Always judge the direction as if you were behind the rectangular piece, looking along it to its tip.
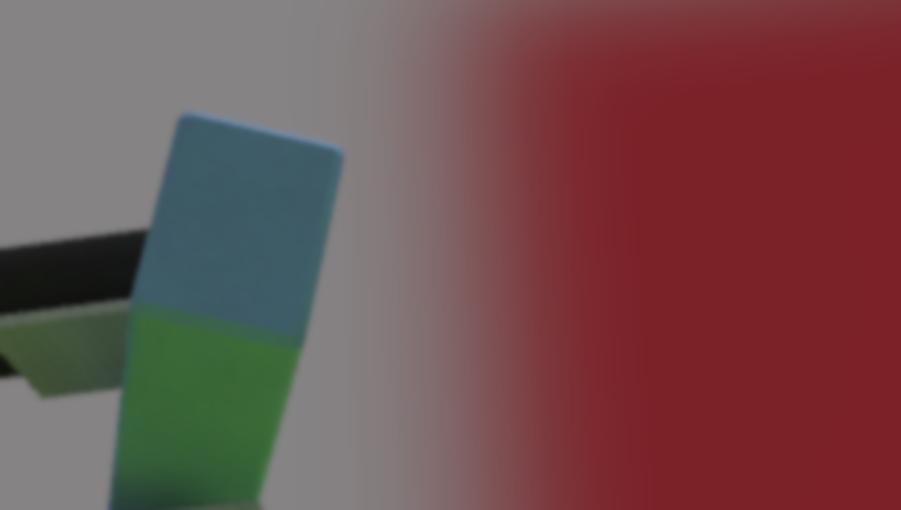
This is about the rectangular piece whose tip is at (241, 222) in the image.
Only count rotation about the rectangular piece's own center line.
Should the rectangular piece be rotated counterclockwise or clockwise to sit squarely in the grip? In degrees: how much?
Clockwise, 13°
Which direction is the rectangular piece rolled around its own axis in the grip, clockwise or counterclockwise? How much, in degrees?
Counterclockwise, 13°
